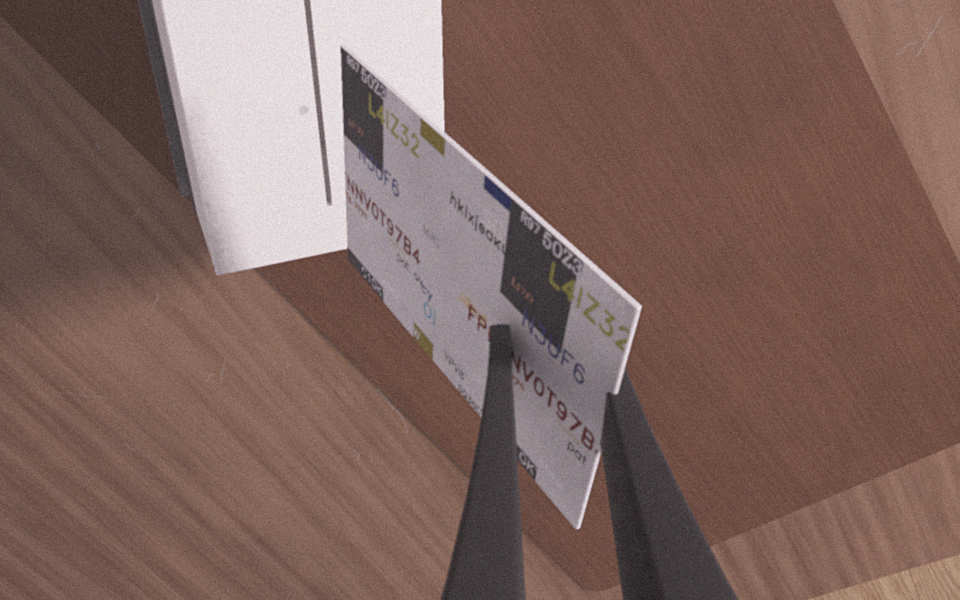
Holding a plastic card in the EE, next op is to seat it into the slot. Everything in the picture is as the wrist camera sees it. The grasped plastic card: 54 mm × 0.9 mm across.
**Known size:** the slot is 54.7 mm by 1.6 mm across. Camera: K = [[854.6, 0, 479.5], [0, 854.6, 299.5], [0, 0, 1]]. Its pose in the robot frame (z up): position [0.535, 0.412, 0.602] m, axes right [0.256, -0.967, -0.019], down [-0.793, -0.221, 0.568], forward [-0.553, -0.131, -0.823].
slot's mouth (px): (318, 107)
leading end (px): (345, 161)
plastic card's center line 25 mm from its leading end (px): (405, 224)
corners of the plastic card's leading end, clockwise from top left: (339, 51), (343, 50), (350, 253), (347, 254)
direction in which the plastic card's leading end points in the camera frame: [-0.56, -0.59, 0.58]
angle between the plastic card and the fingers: 36°
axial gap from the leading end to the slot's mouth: 33 mm
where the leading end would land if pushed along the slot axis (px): (309, 108)
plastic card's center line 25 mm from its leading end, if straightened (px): (380, 213)
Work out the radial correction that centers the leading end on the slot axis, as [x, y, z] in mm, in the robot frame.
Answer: [0.4, -2.2, -1.0]
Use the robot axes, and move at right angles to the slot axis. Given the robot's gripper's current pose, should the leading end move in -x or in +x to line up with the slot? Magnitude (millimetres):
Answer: 0 mm
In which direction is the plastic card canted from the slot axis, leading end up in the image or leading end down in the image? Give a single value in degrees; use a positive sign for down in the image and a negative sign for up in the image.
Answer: -9
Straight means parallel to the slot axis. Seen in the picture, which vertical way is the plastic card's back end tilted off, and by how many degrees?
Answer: Down, 9°
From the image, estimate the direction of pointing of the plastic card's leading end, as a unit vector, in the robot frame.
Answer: [0.00, 0.60, -0.80]
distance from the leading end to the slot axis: 2 mm
